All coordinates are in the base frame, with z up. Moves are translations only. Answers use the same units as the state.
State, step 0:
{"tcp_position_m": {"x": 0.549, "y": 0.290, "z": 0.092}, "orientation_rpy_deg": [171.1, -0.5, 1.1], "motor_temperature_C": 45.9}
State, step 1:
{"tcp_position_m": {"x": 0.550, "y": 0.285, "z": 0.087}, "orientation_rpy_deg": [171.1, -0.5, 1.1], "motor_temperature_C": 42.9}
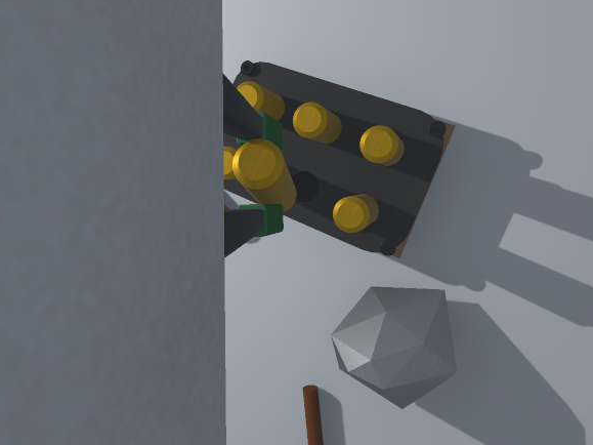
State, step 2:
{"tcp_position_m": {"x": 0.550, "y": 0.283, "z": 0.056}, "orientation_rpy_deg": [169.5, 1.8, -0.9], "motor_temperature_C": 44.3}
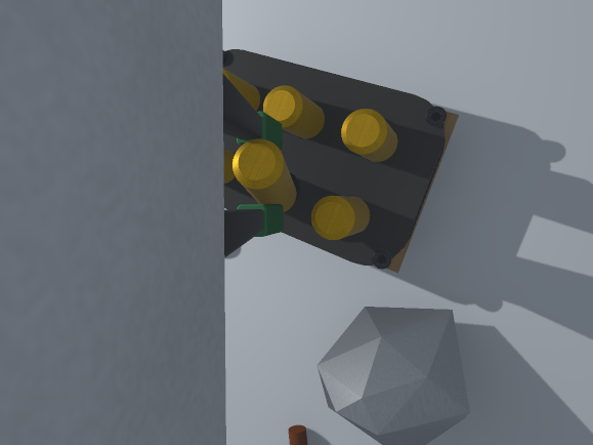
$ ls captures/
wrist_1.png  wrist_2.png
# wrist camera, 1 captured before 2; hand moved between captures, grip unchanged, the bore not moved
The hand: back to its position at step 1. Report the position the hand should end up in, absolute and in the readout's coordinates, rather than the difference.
{"x": 0.550, "y": 0.285, "z": 0.087}
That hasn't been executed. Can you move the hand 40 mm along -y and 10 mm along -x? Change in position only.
{"x": -0.010, "y": -0.040, "z": 0.000}
